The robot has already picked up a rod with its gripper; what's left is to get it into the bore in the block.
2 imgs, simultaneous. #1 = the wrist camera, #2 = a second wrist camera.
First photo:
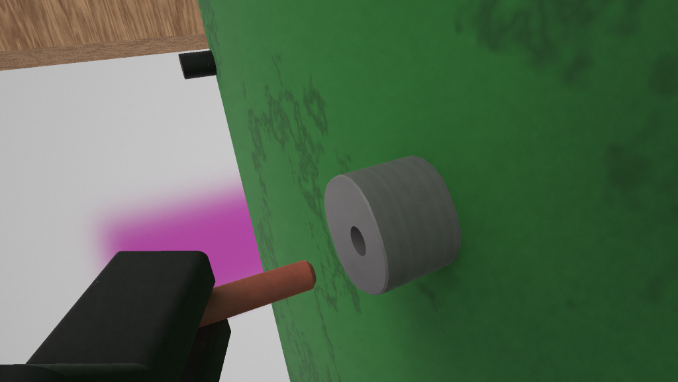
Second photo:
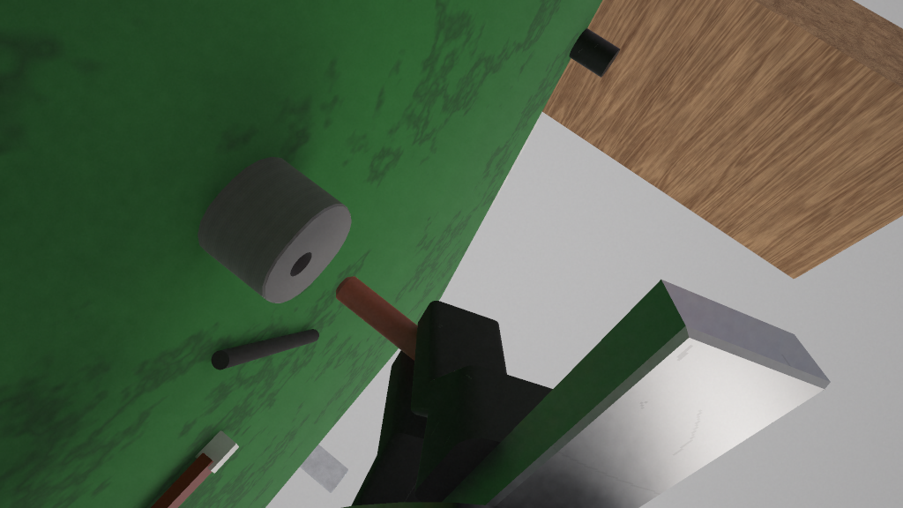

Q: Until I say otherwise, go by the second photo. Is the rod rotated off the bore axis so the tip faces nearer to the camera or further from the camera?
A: nearer
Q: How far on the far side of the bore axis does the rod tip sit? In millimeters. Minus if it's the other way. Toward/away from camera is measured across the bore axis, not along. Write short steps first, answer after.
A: The second photo: tip at (342, 284), bore at (301, 264)
The first photo: tip at (312, 273), bore at (357, 241)
Let g be the gap along the axis, d the offset away from the second photo's camera, and s the offset downward in the second photo
s ≈ -2.0 mm
In the second photo it looks 9.6 mm out along the axis: 0.94 g + 0.35 d = 9.6
In the first photo it looks 3.1 mm across the axis (down is positive): -1.0 d + 0.06 s = 3.1
Solving: g = 11.4 mm, d = -3.2 mm
Final answer: -3.2
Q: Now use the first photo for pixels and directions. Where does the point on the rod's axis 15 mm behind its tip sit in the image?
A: (241, 295)
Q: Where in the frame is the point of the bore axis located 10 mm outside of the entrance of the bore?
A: (316, 256)
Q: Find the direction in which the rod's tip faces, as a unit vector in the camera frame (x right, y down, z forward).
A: [0.90, -0.21, 0.38]
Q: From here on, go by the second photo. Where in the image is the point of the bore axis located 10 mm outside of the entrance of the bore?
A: (334, 290)
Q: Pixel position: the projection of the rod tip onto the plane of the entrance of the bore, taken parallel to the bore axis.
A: (303, 254)
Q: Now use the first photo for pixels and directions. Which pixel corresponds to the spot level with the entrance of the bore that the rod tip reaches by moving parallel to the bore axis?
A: (359, 255)
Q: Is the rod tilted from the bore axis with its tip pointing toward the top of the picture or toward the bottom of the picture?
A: down
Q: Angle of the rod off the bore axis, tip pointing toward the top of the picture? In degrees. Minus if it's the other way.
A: -3
